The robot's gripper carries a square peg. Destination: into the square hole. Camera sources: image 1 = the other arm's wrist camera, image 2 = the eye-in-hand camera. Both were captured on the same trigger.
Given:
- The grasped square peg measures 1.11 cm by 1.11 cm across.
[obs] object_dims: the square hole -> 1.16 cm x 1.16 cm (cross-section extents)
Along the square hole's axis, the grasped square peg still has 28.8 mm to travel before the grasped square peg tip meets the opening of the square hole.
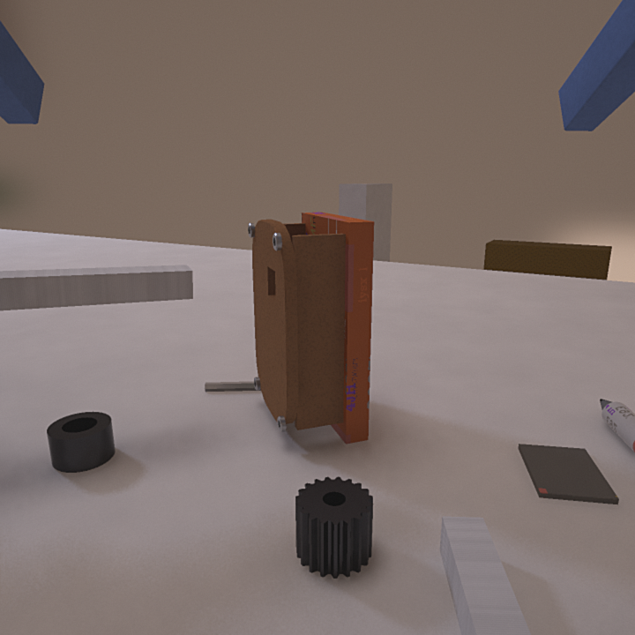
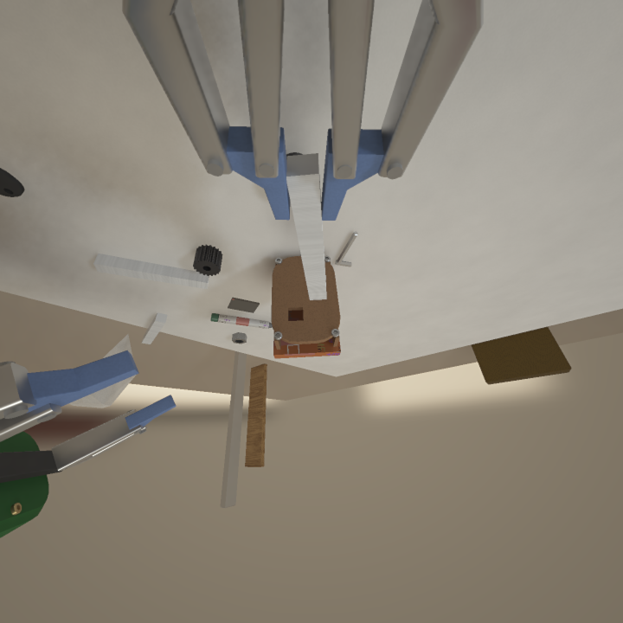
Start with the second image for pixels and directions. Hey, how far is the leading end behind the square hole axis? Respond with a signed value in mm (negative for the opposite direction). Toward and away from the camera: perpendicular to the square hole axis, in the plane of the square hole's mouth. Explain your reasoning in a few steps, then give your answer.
The second image: leading end at (318, 292), square hole at (295, 314)
The first image: leading end at (189, 281), square hole at (271, 283)
Let g be the gap along the axis, d the offset away from the second image's camera, and s the offset to the right in the second image
s ≈ 16.2 mm
In the second image it looks 12.9 mm out along the axis: 0.47 g + 0.88 d - 0.08 s = 12.9
In the first image it looks 31.8 mm out along the axis: 0.97 g + 0.06 d + 0.23 s = 31.8
Solving: g = 28.9 mm, d = 0.7 mm
Answer: 0.7
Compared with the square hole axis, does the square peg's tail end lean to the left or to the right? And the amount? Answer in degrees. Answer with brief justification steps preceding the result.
Leading end at (318, 292)
50 mm back along its center line: (311, 239)
If it were straight, that would be at (321, 235)
The difference has a component of 10.4 px to the left
At about 2.08 px/mm, that's 10.4 / 2.08 = 5.0 mm
Its tail end leans asin(5.0 / 50) = 6° that way, so its leading end points to the right
Answer: left, 6°
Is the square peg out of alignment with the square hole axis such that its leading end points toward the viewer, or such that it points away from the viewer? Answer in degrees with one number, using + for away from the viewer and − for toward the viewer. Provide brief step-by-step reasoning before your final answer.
If it were straight, the square peg would be seen about 33° from end-on
It's seen about 30° from end-on
Its tail end leans 33 - 30 = 3° toward the viewer, so its leading end points away from the viewer
Answer: 3
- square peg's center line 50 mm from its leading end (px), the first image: (46, 288)
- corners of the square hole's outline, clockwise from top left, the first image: (267, 266), (275, 271), (275, 301), (268, 295)
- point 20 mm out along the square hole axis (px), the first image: (218, 287)
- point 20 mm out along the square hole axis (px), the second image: (294, 300)
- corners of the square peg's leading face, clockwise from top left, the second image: (309, 285), (326, 284), (326, 299), (309, 300)
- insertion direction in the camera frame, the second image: [-0.01, 0.48, 0.88]
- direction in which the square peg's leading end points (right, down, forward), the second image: [0.09, 0.43, 0.90]
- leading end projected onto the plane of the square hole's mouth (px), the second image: (316, 312)
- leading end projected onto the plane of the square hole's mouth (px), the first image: (261, 276)
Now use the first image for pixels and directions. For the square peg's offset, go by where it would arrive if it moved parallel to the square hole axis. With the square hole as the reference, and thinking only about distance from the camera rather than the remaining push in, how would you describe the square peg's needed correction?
Closer to the camera
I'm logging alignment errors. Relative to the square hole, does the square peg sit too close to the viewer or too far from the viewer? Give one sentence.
It sits too far from the viewer.
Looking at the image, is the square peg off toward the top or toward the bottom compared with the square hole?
It's off toward the top of the image.
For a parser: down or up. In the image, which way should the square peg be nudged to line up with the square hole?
down
